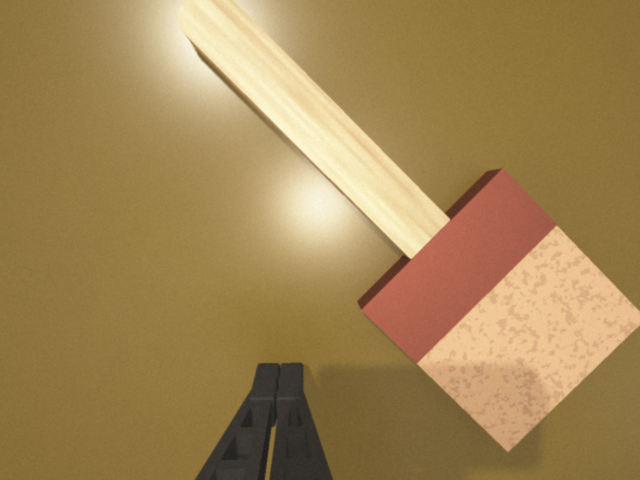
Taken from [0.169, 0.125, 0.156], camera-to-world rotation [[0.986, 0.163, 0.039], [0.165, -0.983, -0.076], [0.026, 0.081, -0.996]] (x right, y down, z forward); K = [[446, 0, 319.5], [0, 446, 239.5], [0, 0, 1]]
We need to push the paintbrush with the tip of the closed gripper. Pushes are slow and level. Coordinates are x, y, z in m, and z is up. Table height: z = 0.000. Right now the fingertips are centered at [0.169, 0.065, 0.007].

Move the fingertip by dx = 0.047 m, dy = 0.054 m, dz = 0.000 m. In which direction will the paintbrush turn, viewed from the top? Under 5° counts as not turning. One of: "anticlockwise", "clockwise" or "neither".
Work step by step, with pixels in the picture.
The push goes from [280, 375] to [442, 243].
In the picture, it goes mostly right.
The center of mass is at [436, 249].
The push's line passes through the center of mass.
Pushing right, through the center of mass, slides it with almost no turn.
Answer: neither
